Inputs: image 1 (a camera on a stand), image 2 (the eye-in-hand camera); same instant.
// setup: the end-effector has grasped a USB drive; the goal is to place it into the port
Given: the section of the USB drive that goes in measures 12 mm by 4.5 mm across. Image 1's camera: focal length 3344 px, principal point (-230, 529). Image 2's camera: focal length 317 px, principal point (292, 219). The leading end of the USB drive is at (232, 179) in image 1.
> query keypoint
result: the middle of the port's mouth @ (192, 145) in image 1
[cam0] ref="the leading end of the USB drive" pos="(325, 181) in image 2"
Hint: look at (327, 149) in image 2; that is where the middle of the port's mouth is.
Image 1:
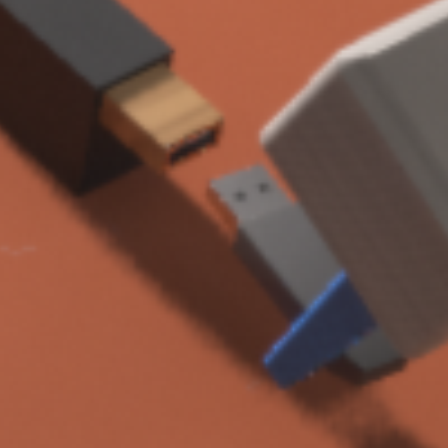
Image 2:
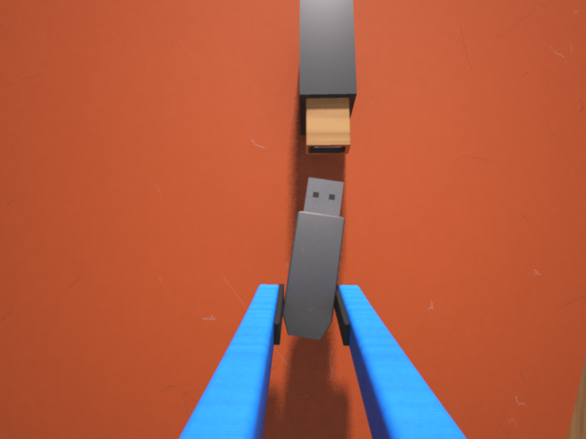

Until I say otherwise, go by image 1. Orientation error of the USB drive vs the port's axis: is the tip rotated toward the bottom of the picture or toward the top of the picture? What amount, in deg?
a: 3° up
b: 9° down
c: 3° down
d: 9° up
d
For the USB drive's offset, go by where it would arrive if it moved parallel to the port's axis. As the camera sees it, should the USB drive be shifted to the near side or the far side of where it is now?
the far side
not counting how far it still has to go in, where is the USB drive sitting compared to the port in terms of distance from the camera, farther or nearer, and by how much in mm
nearer, 1.9 mm
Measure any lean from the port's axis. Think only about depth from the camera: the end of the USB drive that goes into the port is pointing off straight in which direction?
Away from the camera
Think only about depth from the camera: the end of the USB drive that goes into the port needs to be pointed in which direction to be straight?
Toward the camera
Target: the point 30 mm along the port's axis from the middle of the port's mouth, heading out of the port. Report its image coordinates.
(298, 240)
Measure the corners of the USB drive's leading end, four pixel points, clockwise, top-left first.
(208, 180), (261, 161), (256, 178), (203, 196)
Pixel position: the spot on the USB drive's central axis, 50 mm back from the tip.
(382, 368)
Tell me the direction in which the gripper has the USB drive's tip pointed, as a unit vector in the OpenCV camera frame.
[-0.47, -0.73, 0.49]
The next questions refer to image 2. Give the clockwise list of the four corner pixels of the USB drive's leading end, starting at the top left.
(308, 176), (344, 181), (342, 185), (307, 180)
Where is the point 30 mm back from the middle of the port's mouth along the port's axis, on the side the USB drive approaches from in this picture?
(329, 233)
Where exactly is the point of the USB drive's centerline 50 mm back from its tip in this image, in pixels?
(304, 333)
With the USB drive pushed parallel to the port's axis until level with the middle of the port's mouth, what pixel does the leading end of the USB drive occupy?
(325, 147)
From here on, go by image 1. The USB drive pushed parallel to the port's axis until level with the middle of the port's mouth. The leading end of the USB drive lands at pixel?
(189, 141)
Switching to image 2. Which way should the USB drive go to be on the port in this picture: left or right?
right
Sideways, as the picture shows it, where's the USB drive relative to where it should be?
Too far left
